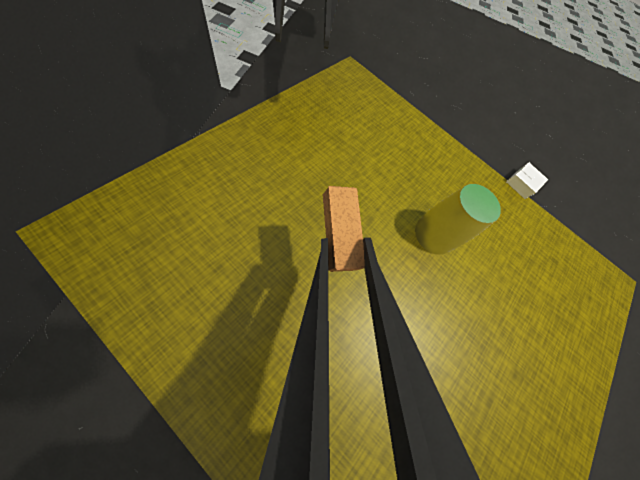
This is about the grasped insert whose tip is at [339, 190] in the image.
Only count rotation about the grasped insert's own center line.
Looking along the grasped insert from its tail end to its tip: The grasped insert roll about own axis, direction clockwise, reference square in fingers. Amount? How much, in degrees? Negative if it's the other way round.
19.6
